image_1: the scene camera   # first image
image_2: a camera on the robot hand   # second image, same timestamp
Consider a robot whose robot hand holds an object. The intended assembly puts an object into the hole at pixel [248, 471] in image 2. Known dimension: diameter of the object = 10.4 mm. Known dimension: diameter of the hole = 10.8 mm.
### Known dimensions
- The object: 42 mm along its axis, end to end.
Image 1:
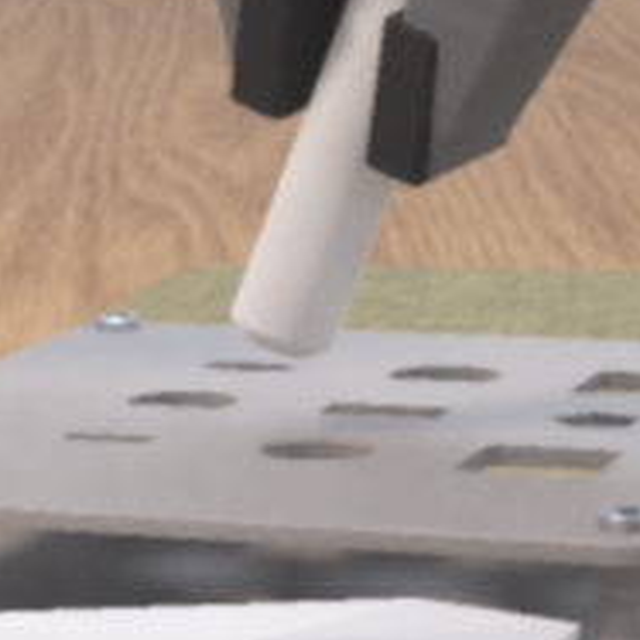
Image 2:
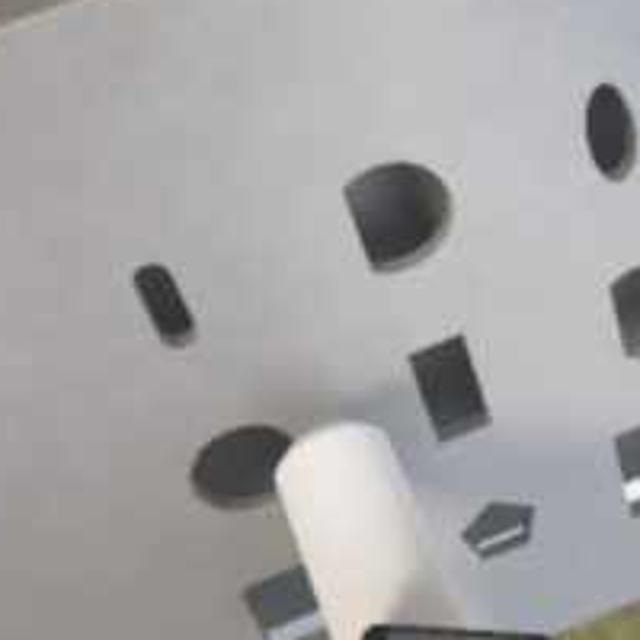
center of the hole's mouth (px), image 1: [318, 448]
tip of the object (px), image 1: [276, 344]
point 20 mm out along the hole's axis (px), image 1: [319, 241]
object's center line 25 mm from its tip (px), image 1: [367, 104]
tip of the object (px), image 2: [325, 444]
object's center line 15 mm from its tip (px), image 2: [386, 598]
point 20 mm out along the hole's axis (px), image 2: [282, 632]
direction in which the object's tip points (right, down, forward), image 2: [-0.37, -0.72, 0.59]
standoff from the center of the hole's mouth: 8 mm
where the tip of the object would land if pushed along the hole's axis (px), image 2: [308, 386]
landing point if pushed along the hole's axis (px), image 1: [276, 429]
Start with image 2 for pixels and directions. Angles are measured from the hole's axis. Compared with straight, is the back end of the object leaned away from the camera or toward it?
Away from the camera
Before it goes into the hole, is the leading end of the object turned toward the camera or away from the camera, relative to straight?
toward
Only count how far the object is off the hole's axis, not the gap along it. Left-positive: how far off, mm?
-7 mm
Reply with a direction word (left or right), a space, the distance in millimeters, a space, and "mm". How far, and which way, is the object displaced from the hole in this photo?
right 7 mm
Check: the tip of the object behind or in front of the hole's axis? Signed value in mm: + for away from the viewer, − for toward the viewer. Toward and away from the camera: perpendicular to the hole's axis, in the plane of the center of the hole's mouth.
-8
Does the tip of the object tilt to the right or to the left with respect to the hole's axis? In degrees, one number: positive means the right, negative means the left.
-5
